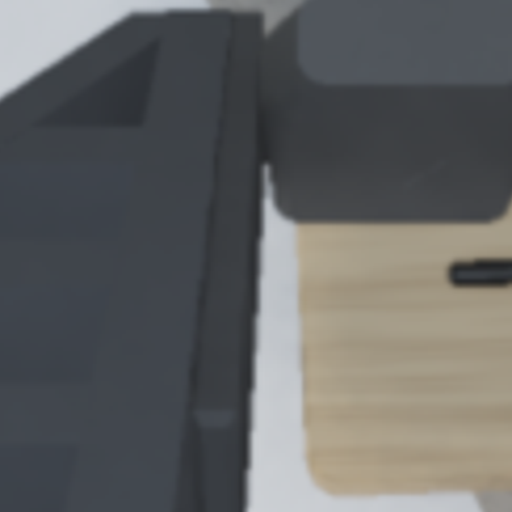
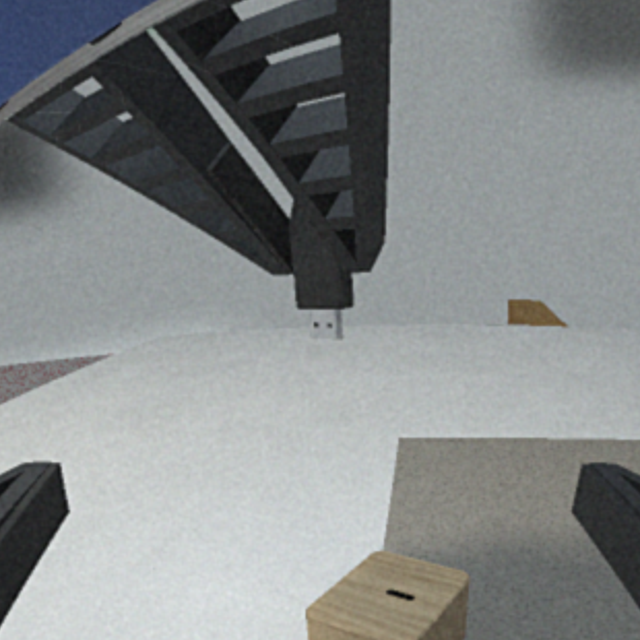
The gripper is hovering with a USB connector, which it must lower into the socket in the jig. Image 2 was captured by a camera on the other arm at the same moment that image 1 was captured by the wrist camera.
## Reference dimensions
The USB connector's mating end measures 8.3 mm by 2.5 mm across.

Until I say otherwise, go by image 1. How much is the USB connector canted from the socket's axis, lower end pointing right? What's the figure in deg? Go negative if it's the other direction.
0
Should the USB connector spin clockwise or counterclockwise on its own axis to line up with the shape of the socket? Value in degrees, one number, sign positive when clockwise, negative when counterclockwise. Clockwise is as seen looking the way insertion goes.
-2
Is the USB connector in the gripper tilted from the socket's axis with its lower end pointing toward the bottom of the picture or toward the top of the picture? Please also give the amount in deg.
0°
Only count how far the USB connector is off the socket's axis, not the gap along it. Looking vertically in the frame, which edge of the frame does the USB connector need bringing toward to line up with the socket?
The top edge
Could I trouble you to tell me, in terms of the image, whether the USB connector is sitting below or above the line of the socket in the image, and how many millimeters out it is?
Below, 8.0 mm
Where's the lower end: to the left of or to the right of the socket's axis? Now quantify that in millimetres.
Left, 12.6 mm
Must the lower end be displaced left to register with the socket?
No
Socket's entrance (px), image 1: (490, 272)
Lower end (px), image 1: (386, 204)
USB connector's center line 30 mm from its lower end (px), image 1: (411, 56)
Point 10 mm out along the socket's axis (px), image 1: (500, 253)
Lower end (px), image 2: (327, 338)
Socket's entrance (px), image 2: (400, 594)
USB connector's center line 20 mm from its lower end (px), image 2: (320, 249)
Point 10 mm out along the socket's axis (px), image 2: (400, 562)
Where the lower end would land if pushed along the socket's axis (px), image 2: (343, 595)
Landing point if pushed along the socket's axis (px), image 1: (361, 355)
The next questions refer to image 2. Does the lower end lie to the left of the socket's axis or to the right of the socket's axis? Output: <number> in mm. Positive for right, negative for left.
-14.9
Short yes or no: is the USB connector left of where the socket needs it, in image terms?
Yes
